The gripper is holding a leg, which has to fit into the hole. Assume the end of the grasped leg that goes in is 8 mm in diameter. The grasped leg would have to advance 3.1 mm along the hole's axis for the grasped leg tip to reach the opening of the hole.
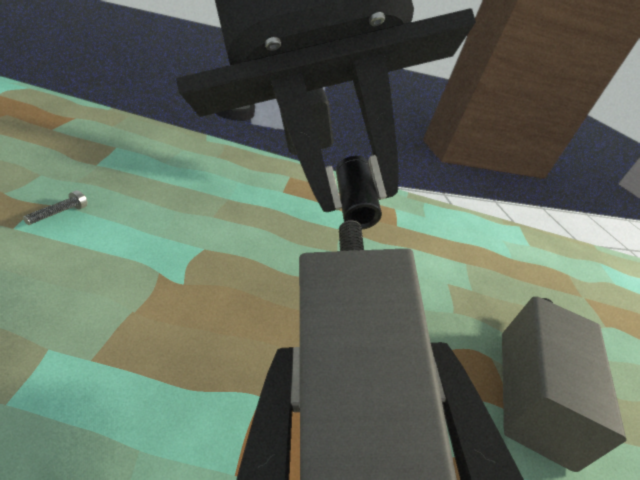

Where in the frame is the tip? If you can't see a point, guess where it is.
(349, 227)
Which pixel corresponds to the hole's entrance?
(362, 217)
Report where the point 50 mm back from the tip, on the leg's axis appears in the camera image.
(363, 376)
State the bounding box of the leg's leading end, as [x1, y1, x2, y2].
[338, 220, 361, 234]
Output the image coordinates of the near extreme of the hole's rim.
(361, 209)
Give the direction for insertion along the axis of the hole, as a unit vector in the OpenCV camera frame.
[-0.07, -0.75, 0.66]
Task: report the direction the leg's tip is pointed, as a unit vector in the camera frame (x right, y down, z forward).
[-0.01, -0.76, 0.65]
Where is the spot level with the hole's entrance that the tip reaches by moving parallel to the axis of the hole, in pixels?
(348, 221)
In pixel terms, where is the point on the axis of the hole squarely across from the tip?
(364, 224)
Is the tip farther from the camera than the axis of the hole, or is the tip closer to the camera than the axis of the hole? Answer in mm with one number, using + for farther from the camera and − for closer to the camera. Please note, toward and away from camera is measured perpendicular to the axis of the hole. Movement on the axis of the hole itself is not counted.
0
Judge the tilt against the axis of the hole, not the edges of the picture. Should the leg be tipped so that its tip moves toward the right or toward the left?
Its tip should move toward the left.
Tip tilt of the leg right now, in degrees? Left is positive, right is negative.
-3.4°
